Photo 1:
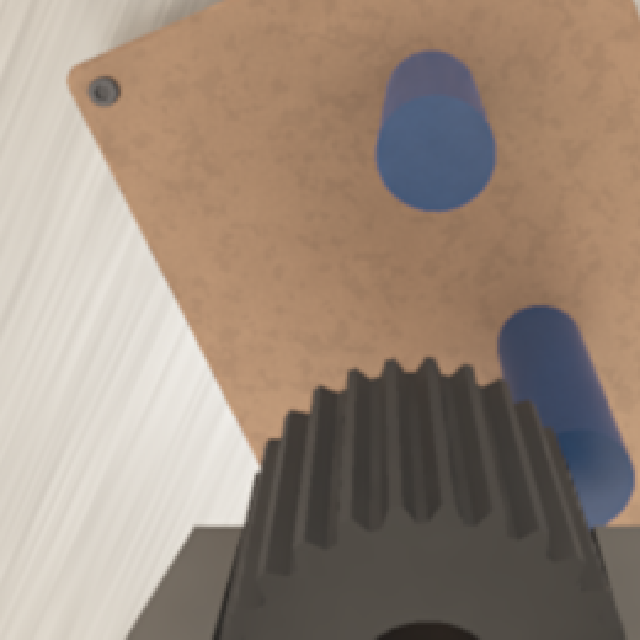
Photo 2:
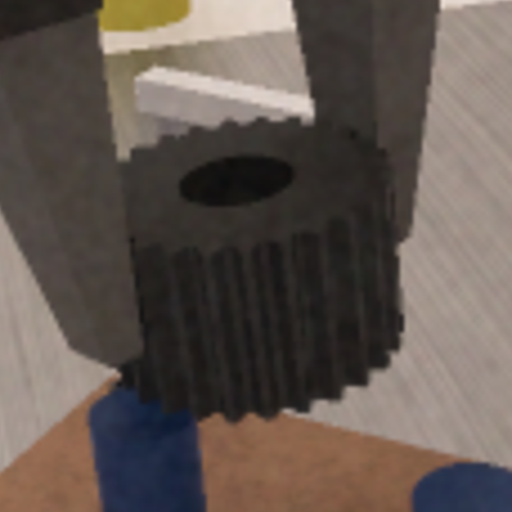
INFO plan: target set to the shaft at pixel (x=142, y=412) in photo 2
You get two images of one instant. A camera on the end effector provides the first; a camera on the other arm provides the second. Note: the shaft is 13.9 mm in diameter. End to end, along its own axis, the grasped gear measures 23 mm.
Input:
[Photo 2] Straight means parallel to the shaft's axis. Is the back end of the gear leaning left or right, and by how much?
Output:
Left, 3°

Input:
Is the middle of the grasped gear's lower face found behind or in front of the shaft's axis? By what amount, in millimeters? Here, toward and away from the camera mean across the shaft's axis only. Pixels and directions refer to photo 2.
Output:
Behind, 12.9 mm

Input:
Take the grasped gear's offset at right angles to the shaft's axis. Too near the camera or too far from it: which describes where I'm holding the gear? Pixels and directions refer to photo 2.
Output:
Too far from it.
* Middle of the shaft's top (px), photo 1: [578, 481]
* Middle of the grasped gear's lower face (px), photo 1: [412, 502]
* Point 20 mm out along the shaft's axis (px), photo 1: [618, 621]
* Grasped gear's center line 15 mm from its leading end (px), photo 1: [418, 609]
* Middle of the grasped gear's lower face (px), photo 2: [258, 341]
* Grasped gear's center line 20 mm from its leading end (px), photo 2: [239, 205]
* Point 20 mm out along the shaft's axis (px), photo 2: [124, 271]
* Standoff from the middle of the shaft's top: 1.3 mm
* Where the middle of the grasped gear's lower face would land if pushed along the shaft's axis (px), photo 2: [259, 350]
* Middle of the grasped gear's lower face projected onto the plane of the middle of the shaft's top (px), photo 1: [412, 495]

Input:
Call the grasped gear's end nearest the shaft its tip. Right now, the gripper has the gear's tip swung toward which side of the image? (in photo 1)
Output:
Left

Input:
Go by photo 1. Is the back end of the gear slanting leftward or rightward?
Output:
It slants rightward.
